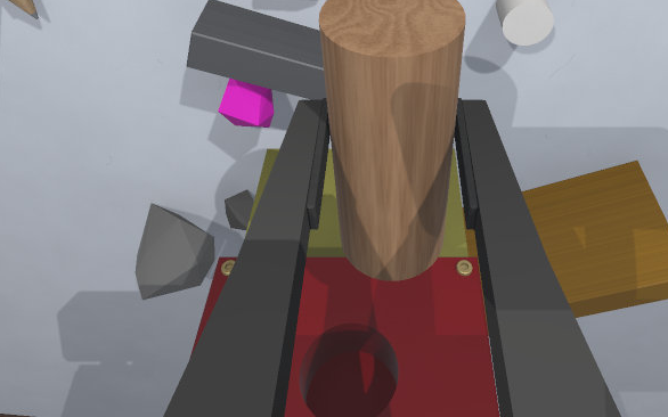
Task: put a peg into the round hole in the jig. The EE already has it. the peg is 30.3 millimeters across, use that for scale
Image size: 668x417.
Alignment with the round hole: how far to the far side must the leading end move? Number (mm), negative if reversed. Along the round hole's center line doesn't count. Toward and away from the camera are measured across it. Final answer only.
-20.4
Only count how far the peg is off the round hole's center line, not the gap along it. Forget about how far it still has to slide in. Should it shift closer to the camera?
Yes
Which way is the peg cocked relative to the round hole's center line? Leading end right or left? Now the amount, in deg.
0.0 degrees
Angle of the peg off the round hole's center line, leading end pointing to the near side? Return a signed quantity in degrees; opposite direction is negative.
0.0
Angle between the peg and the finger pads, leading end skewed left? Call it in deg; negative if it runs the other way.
0.0
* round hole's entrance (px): [349, 371]
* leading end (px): [392, 233]
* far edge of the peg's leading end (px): [388, 193]
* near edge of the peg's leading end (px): [396, 280]
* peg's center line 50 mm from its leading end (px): [392, 106]
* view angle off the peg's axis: 35.3 degrees
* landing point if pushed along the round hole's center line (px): [392, 305]
